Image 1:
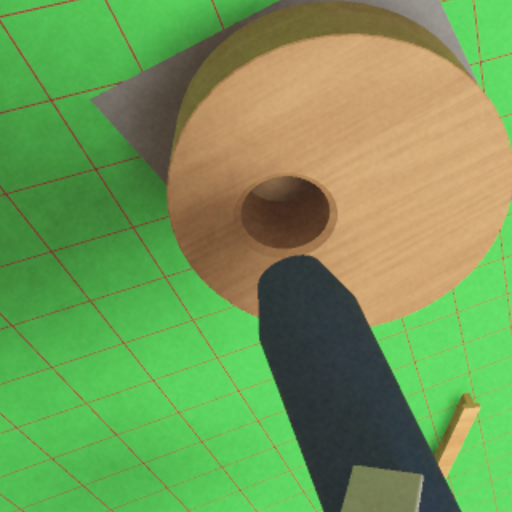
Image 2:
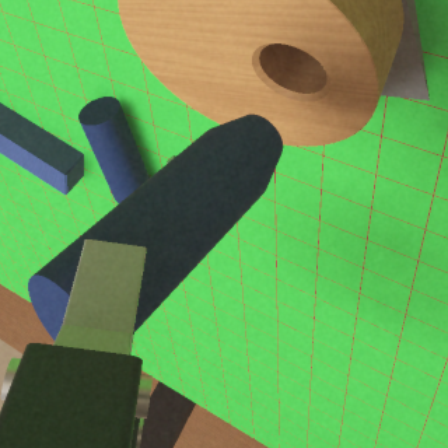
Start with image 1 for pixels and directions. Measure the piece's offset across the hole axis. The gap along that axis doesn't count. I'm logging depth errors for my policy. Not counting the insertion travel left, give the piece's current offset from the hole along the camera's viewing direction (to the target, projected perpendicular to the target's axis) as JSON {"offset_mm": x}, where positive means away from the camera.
{"offset_mm": 0.7}

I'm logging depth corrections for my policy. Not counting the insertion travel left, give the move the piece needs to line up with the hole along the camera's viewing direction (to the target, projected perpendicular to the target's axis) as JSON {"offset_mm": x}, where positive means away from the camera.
{"offset_mm": -0.7}

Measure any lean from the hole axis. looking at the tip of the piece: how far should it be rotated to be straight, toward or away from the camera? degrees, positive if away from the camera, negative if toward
+16°

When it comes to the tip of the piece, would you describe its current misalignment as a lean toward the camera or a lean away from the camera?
Toward

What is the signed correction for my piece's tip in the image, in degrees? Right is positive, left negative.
13°

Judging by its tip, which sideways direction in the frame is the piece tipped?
Left
